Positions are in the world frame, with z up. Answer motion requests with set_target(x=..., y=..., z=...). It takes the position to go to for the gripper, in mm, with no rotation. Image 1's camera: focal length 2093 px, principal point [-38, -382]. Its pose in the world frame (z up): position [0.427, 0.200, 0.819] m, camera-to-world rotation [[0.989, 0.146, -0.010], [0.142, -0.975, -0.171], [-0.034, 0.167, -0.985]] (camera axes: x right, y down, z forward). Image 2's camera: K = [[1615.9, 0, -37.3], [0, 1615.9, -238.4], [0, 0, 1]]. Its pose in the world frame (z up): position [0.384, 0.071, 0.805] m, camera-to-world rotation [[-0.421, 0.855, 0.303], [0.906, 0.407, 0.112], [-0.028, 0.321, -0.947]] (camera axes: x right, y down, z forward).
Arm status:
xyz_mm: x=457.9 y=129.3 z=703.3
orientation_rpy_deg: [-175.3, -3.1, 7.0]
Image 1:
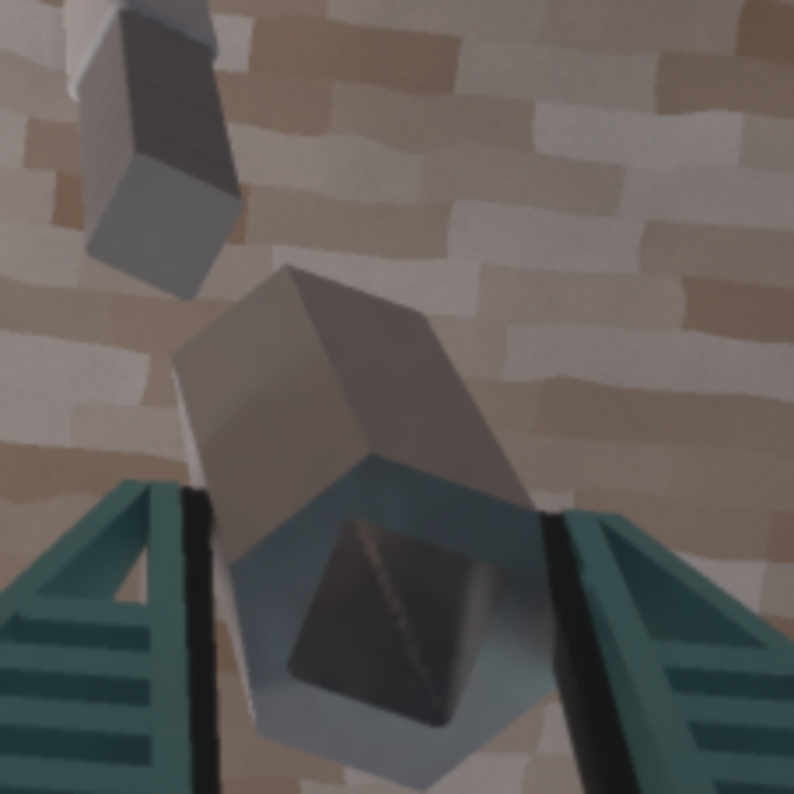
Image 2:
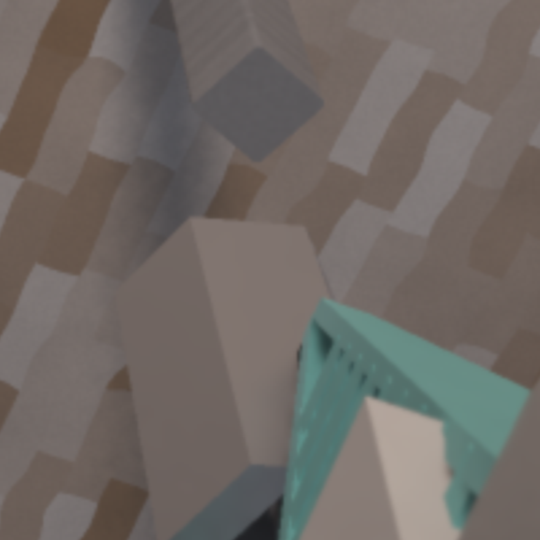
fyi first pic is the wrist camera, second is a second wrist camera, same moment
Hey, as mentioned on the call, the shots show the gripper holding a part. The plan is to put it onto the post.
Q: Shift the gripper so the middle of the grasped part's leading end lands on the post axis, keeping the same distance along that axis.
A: set_target(x=449.1, y=130.8, z=703.3)
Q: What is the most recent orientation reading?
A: [-175.3, -3.1, 7.0]
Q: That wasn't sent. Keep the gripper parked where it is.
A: set_target(x=457.9, y=129.3, z=703.3)
